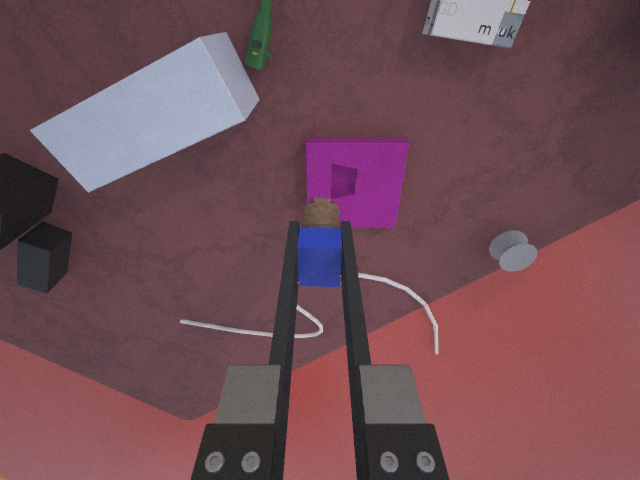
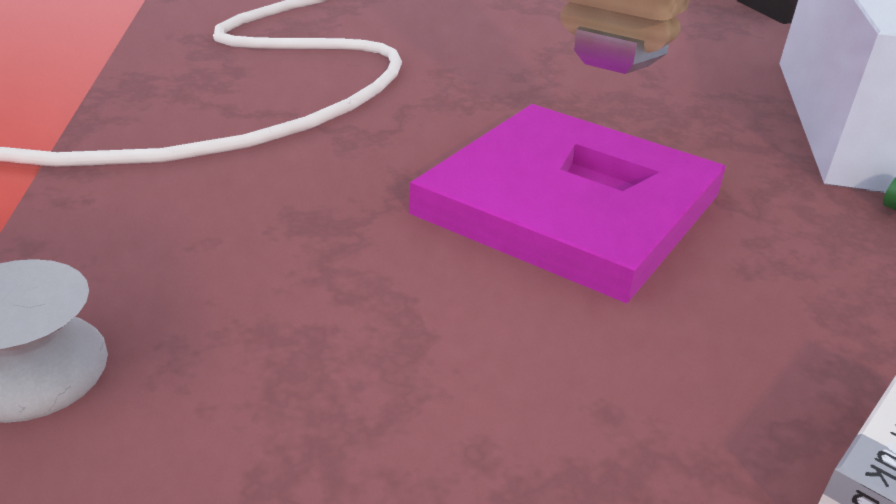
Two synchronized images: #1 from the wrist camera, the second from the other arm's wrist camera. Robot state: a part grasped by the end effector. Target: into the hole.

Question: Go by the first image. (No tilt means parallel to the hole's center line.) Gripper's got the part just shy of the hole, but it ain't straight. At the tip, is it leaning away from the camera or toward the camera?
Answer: Toward

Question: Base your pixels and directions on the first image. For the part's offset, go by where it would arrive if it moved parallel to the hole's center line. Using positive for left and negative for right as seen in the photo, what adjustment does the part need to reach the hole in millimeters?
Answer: -14.1 mm

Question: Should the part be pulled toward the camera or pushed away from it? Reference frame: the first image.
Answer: pulled

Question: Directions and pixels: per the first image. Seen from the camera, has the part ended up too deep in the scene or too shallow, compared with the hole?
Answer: Too deep

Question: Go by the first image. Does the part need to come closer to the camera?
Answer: Yes.

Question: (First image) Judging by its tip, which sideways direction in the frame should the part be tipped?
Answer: Left

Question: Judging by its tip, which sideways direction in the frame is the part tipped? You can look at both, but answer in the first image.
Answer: Right

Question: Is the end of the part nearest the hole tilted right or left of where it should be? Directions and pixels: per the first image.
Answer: right
